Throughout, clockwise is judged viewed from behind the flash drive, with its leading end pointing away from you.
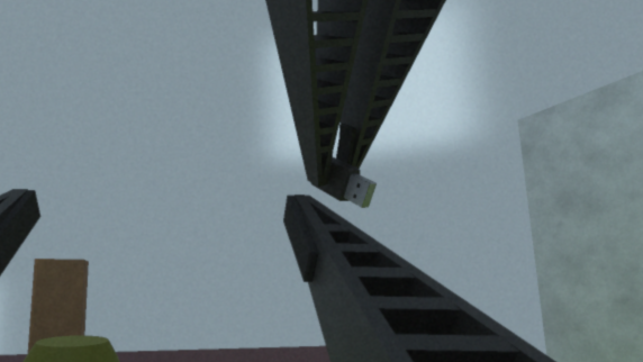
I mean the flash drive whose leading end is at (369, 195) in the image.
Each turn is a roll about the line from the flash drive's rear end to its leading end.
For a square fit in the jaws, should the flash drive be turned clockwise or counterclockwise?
Clockwise

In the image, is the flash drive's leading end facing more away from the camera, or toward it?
Toward
